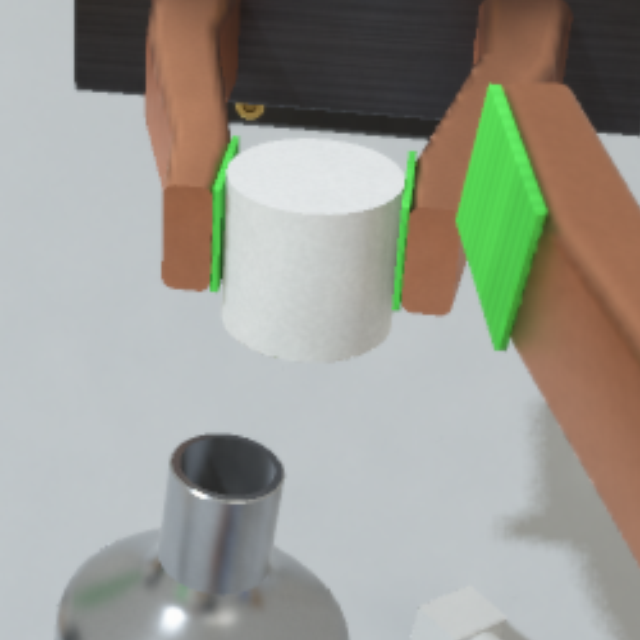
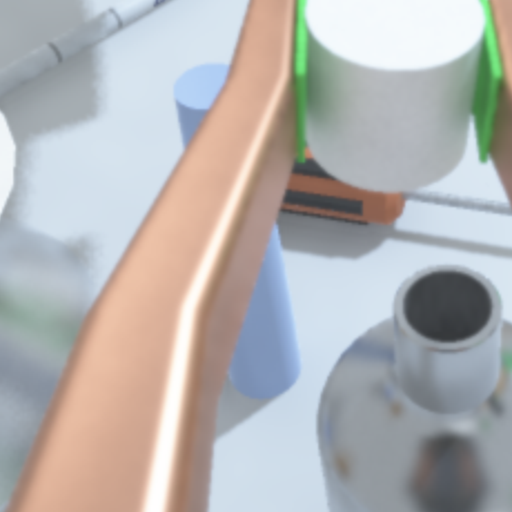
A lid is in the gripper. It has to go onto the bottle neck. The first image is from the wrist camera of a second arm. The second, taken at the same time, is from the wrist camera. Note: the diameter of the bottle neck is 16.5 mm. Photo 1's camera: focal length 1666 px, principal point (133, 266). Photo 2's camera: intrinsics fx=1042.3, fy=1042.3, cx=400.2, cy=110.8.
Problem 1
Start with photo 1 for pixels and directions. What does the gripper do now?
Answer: Tilt the lid's upper end 5.0° right, pivoting on its lower end. Move the lid 0.7 cm left and 0.7 cm farther from the camera. Then slide it straight on.
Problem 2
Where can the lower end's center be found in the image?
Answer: (306, 319)
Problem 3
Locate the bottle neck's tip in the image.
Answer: (227, 466)
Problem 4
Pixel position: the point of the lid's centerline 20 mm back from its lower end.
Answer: (315, 179)
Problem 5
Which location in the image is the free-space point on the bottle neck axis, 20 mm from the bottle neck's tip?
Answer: (245, 346)
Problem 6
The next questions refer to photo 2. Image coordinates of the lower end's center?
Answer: (387, 135)
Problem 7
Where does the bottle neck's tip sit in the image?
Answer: (447, 305)
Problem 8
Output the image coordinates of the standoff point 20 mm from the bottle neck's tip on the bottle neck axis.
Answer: (447, 215)
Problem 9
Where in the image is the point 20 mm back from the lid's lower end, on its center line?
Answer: (395, 16)
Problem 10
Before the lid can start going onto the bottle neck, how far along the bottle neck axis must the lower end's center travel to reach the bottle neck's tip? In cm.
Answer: 3.0 cm
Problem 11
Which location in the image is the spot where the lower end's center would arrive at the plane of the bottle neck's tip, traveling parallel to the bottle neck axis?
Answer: (394, 275)
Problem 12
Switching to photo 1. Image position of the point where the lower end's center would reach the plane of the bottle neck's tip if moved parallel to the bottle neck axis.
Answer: (275, 503)
